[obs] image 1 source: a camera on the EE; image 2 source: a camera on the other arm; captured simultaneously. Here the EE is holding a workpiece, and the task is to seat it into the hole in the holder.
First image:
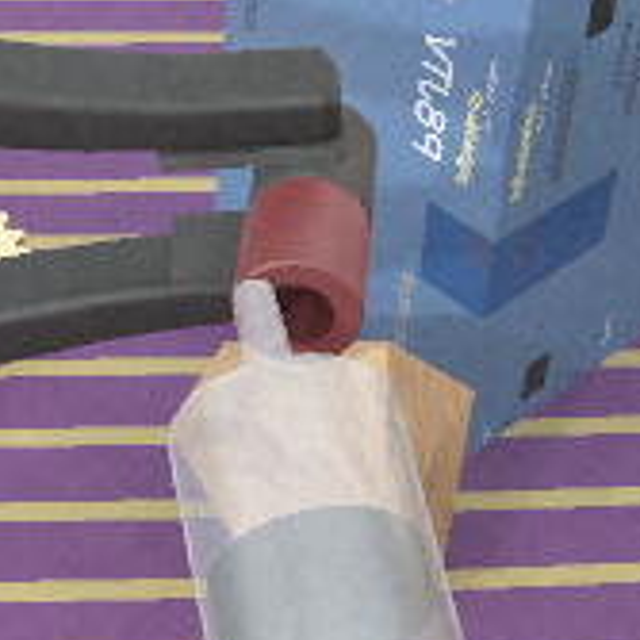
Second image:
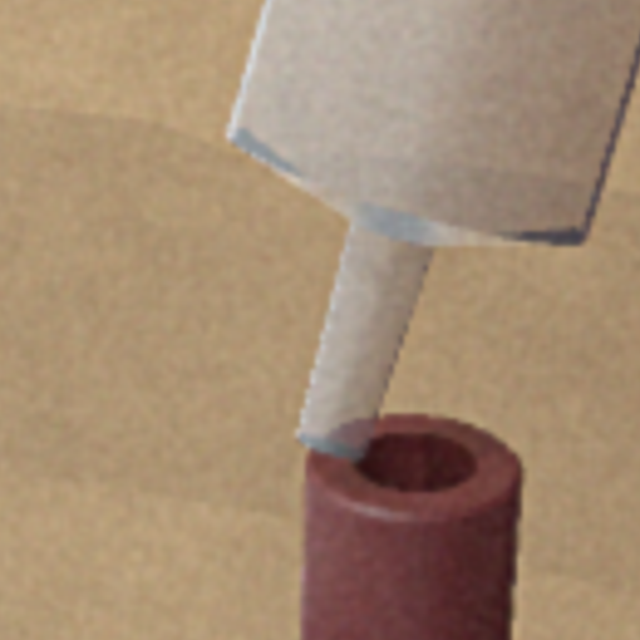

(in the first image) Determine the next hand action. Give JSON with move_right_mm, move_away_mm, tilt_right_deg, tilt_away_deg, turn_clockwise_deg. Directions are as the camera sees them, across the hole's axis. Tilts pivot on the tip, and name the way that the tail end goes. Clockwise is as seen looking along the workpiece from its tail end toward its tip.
{"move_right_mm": 5.0, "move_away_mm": 4.6, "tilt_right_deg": -17, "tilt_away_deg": -11, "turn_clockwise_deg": 0}
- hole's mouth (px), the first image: x=296, y=315
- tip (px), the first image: x=252, y=292
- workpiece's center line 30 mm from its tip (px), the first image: x=307, y=530
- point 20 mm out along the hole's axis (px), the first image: x=280, y=440
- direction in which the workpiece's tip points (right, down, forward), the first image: [-0.22, -0.76, 0.61]
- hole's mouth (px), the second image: x=414, y=461
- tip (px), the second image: x=330, y=446
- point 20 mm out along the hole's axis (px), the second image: x=429, y=180
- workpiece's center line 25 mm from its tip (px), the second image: x=441, y=71
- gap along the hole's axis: 3.0 mm
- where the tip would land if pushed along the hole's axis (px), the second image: x=329, y=488
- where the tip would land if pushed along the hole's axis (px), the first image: x=255, y=275
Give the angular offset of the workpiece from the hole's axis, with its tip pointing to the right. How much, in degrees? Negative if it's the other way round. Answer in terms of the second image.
-13.6
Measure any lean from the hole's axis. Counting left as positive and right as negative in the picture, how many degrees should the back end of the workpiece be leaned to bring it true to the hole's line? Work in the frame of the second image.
13.6°
